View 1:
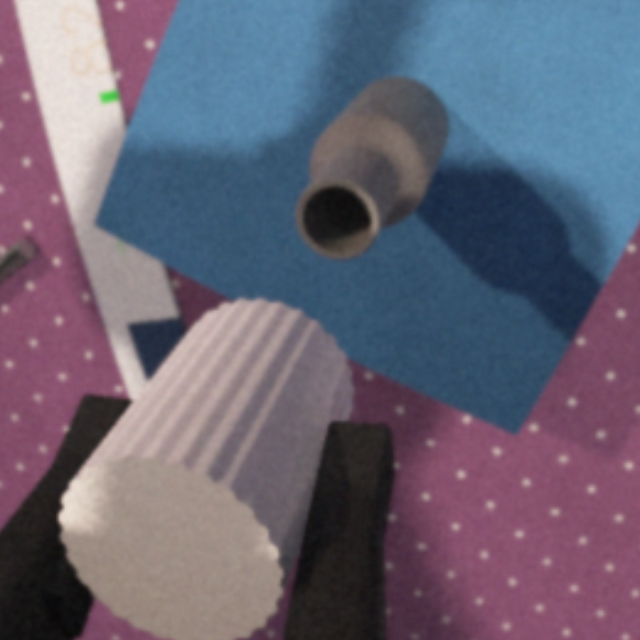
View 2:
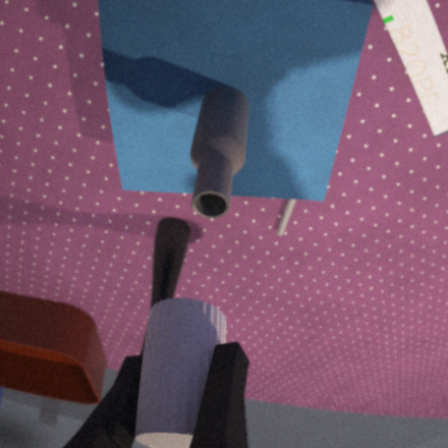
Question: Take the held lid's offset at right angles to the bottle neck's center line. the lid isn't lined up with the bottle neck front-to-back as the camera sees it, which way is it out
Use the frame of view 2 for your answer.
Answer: forward, toward the camera
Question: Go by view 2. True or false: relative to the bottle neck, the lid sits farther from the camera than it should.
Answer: False
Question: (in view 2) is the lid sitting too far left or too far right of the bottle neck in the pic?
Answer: too far left
